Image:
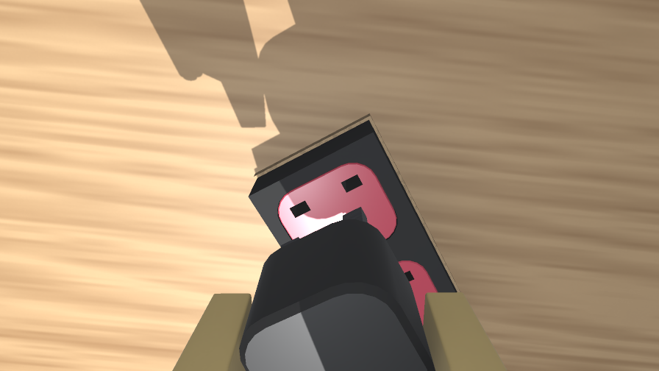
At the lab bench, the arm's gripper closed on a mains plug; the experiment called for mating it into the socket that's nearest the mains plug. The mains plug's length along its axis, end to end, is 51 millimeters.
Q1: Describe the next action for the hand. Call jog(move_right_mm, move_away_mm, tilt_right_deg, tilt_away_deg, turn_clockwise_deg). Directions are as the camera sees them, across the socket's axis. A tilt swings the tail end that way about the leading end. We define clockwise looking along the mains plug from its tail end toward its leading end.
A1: jog(0.1, -0.1, 0, 0, 0)

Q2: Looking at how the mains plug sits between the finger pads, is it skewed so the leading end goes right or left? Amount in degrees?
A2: 0°

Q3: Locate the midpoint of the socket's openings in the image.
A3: (337, 217)

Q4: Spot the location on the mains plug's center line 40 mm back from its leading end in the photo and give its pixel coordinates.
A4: (338, 338)

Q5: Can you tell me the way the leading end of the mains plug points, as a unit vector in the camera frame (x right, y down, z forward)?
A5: [0.01, -0.35, 0.94]

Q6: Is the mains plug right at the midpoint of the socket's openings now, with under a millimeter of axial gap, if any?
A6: no

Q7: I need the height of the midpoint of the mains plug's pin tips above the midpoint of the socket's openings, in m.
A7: 0.0281 m

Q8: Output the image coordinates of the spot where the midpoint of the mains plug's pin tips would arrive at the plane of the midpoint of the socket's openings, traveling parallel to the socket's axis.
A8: (337, 217)
